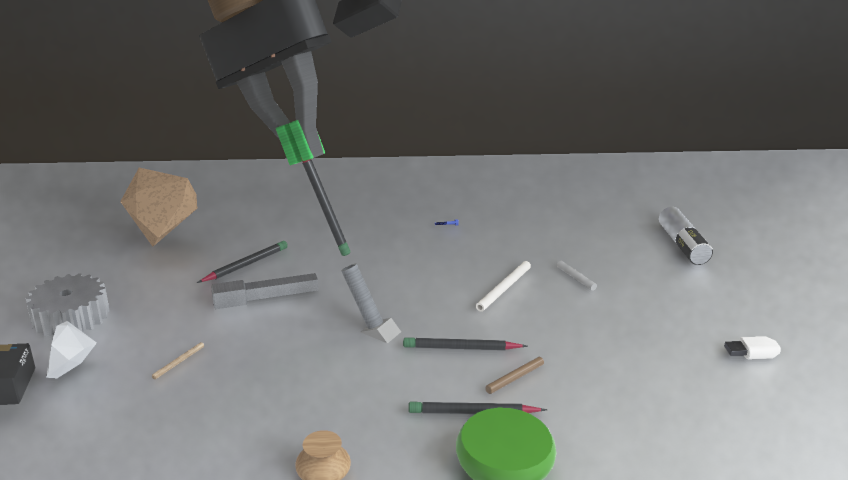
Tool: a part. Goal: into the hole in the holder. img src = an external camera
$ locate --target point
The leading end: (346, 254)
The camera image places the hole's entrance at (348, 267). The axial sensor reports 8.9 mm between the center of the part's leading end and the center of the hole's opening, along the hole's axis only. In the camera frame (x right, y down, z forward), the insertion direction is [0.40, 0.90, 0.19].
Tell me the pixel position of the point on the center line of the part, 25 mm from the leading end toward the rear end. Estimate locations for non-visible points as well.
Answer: (333, 223)
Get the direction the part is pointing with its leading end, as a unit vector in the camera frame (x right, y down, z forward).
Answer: [0.37, 0.91, 0.21]
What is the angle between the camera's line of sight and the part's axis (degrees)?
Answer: 79°
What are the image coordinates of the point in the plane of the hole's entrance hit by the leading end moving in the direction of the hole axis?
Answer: (351, 265)
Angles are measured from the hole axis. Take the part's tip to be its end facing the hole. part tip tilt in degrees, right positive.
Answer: -2
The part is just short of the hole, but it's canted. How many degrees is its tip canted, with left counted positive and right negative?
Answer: +2°
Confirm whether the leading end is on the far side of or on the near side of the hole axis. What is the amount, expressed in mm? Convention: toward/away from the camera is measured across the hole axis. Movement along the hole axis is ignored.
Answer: Unclear from this view: somewhere between 8 mm to the near side and 9 mm to the far side. I'd look again from closer, or from another side.
